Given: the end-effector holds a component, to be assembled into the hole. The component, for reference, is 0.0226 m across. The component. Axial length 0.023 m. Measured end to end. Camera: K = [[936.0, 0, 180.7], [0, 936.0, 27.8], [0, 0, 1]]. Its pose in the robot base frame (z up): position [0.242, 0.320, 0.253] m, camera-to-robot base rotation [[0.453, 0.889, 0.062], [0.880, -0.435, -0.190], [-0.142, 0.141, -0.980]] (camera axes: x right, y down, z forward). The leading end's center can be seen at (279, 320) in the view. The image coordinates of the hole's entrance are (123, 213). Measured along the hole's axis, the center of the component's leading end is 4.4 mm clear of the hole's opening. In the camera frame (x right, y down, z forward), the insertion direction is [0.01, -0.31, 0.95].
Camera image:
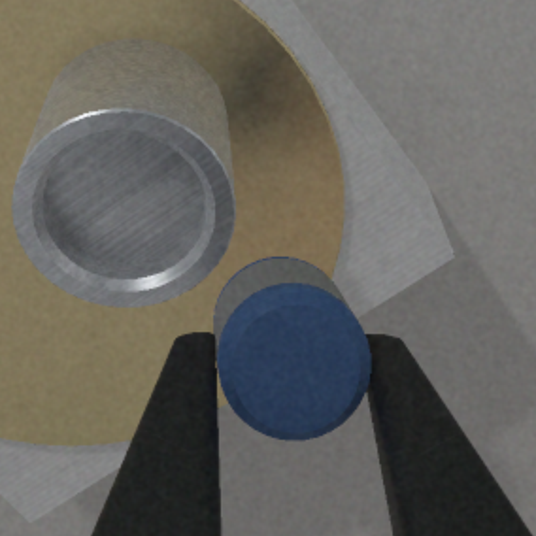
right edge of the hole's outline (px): (206, 211)
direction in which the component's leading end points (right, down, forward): [-0.01, 0.00, 1.00]
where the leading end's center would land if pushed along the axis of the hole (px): (276, 304)
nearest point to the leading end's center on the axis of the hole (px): (122, 226)

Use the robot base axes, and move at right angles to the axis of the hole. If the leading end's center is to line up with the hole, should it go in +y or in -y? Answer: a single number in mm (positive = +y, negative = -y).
-14.7

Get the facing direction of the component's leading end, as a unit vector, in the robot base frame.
[0.06, -0.19, -0.98]

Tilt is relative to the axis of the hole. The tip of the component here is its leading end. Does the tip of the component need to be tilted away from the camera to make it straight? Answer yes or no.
no

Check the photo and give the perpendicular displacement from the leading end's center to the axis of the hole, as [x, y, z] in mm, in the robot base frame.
[-27.4, -14.7, 6.7]

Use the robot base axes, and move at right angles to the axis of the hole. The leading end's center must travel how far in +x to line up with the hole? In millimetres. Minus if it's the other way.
-27.4

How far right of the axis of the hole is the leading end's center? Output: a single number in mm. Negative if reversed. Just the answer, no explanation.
+25.7

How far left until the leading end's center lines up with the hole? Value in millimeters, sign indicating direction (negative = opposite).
+25.7

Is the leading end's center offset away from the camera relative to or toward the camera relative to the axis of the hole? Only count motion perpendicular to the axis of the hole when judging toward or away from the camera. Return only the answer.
away

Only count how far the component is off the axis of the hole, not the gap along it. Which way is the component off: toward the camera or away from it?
Away from the camera, 18.6 mm.
